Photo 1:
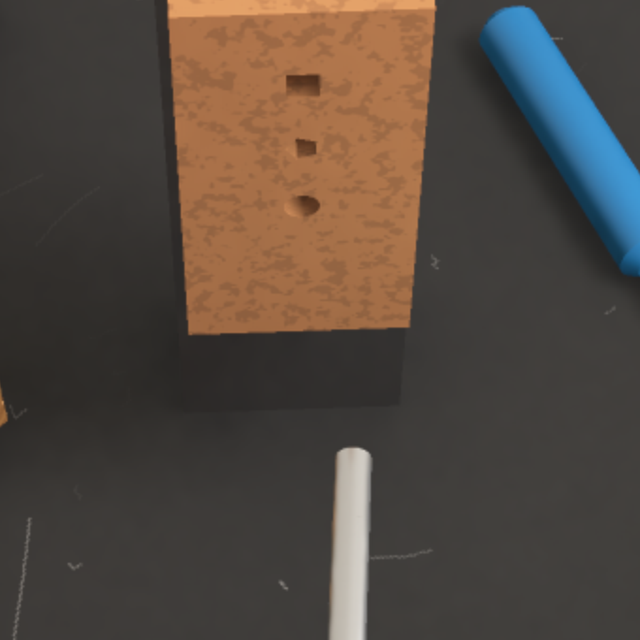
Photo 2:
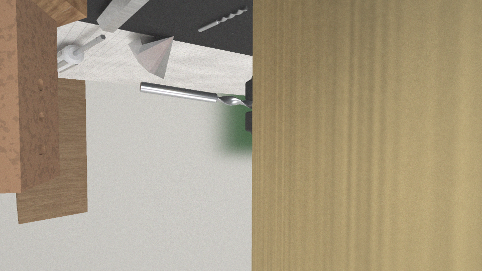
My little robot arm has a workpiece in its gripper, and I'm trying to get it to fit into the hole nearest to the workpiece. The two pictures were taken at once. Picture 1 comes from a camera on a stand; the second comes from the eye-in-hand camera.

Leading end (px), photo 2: (140, 86)
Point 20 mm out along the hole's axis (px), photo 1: (311, 360)
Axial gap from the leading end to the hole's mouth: 31.5 mm
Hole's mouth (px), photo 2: (40, 84)
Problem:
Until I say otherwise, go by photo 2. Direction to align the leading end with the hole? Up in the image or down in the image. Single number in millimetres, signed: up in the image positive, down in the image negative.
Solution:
-0.4
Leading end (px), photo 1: (353, 455)
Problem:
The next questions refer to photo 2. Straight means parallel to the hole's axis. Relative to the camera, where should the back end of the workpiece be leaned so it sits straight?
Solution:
Toward the camera
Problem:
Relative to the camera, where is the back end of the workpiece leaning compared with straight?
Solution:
Away from the camera
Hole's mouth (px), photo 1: (301, 206)
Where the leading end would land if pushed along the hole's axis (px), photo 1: (335, 205)
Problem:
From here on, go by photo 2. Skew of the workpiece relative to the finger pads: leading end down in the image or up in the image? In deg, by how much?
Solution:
Up, 7°
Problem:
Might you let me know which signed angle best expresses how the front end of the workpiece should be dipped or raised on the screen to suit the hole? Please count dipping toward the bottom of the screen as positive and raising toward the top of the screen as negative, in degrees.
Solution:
+7°
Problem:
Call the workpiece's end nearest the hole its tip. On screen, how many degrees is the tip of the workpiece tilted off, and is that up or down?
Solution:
7°, up
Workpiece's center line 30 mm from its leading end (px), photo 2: (224, 99)
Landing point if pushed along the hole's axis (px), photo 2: (34, 83)
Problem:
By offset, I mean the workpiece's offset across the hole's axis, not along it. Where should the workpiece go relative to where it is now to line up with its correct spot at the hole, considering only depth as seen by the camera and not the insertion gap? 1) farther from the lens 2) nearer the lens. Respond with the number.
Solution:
1
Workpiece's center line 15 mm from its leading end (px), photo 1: (348, 582)
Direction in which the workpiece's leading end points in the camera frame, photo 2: [-0.94, -0.11, -0.32]
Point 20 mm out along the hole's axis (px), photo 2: (106, 86)
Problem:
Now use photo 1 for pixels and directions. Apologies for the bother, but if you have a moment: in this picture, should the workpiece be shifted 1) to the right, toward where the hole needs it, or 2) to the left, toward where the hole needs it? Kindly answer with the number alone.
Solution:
2
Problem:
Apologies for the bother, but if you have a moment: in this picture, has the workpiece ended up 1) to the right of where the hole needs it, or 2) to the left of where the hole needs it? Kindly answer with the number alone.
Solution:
1
